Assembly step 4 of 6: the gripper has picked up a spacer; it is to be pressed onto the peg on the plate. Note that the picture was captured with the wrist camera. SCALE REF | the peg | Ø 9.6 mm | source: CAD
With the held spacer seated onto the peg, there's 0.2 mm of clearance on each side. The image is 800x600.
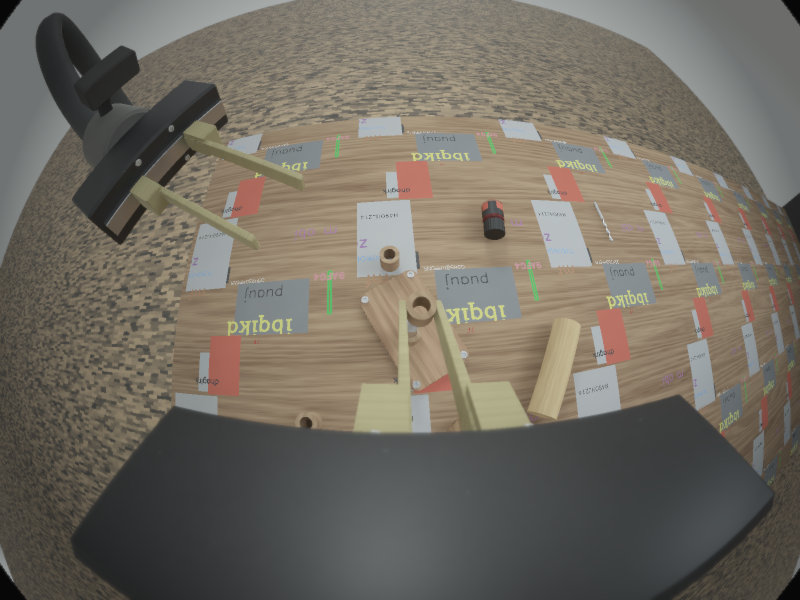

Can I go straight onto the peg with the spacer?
Not yet. Shift the spacer 4.2 mm left and 1.3 mm down in the image. Then guide it straight on.
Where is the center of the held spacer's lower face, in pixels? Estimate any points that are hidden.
(419, 313)
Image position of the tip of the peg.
(411, 325)
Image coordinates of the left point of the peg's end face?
(404, 325)
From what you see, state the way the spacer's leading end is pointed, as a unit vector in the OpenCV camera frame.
[-0.01, 0.34, 0.94]
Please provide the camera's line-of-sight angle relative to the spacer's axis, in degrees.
17 deg
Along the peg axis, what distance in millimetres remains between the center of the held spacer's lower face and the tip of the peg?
Unclear from nearly end-on: roughly 18 to 39 mm. A look from the side would help.
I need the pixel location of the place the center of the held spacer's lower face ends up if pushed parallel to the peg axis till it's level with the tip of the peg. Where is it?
(417, 323)
